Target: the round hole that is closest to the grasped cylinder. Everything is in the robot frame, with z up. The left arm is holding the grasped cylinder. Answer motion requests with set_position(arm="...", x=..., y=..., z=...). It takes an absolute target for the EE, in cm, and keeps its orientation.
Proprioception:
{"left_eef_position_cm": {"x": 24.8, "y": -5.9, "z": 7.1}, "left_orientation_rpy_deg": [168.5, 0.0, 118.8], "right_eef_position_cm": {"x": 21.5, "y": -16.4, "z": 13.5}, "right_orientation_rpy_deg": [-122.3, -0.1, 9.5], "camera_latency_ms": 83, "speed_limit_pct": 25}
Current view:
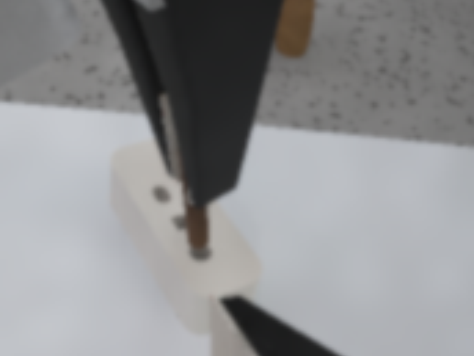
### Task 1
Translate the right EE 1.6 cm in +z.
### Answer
set_position(arm="right", x=21.5, y=-16.4, z=15.1)
